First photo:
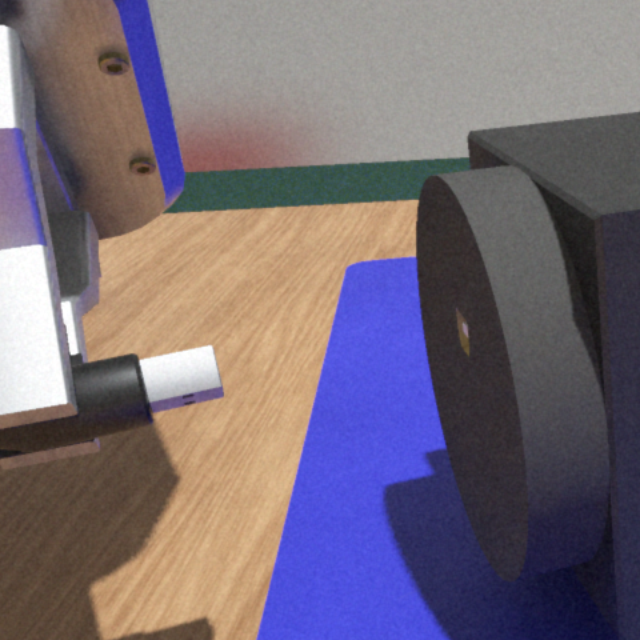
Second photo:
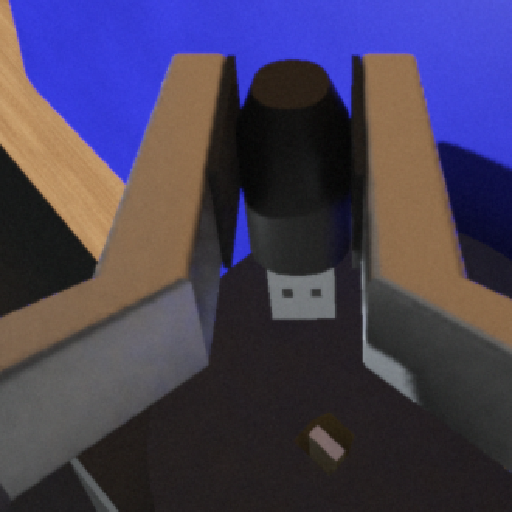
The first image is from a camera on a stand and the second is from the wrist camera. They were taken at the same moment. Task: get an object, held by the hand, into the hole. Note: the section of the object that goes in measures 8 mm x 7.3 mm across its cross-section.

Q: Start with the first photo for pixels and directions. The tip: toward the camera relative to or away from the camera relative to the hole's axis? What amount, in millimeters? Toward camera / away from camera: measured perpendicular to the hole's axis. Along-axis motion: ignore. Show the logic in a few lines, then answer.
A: The first photo: tip at (219, 372), hole at (463, 332)
The second photo: tip at (304, 294), hole at (326, 440)
Let g be the gap along the axis, d the offset away from the first photo's camera, and s the offset downward in the first photo
s ≈ -0.8 mm
In the first photo it looks 42.9 mm out along the axis: 0.98 g + 0.2 d = 42.9
In the second photo it looks -2.6 mm across the axis (right is positive): 0.92 d + 0.39 s = -2.6
Solving: g = 44.3 mm, d = -2.5 mm
Answer: toward, 2.5 mm
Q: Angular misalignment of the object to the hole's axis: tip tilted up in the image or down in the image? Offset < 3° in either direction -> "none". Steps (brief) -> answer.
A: Tip at (219, 372)
20 mm back along its center line: (94, 399)
If it were straight, that would be at (94, 395)
The difference has a component of 4.6 px down in the image
At about 5.93 px/mm, that's 4.6 / 5.93 = 0.8 mm
Its back end leans asin(0.8 / 20) = 2° that way, so its tip points up in the image
Answer: none
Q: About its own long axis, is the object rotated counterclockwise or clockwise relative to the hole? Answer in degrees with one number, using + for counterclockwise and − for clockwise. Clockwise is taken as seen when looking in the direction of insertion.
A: 42
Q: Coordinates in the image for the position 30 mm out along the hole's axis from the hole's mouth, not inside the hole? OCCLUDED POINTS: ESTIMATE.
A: (302, 362)
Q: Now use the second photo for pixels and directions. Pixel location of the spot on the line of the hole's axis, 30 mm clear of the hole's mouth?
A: (325, 350)
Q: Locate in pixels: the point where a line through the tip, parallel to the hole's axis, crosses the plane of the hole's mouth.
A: (311, 439)
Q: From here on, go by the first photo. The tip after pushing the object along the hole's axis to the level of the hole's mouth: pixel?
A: (465, 328)
